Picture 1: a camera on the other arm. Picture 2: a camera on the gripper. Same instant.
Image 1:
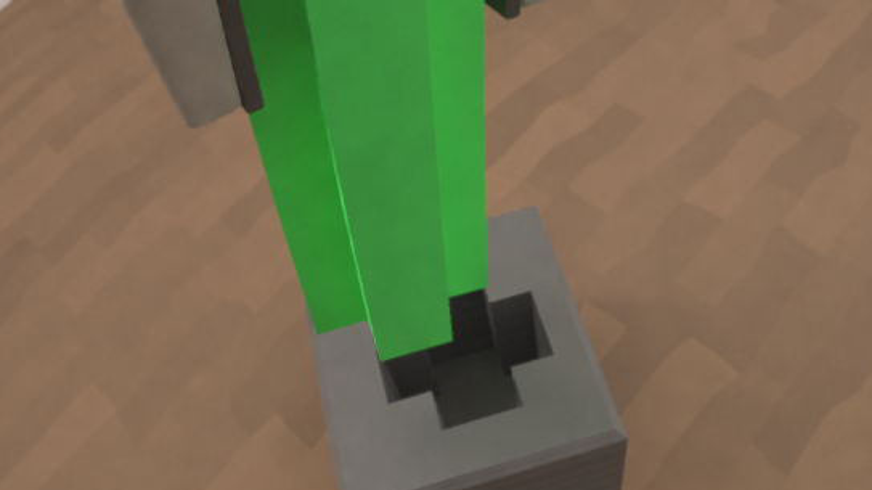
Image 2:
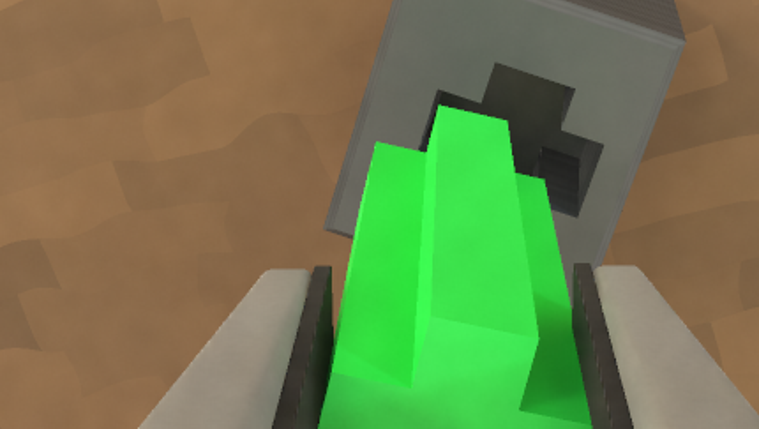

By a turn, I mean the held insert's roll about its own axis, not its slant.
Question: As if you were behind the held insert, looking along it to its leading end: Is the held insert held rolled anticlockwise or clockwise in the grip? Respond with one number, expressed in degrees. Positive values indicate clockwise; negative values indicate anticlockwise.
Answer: 14
